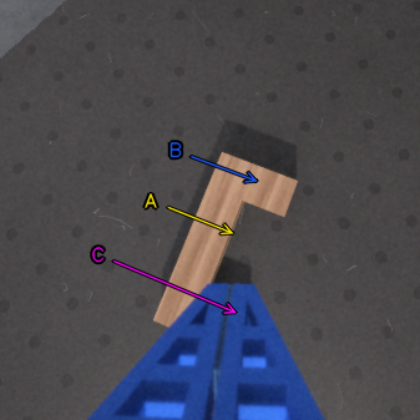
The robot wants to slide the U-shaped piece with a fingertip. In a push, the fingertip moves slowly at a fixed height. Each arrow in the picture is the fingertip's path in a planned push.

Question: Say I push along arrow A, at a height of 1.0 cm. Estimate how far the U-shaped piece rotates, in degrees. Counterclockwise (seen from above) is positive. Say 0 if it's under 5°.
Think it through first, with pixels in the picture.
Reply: The push goes from [168, 207] to [231, 232].
In the picture, it goes mostly right.
The center of mass is at [222, 244].
The push's line passes above the center of mass.
Pushing right, above the center of mass, turns it clockwise.
Answer: -19
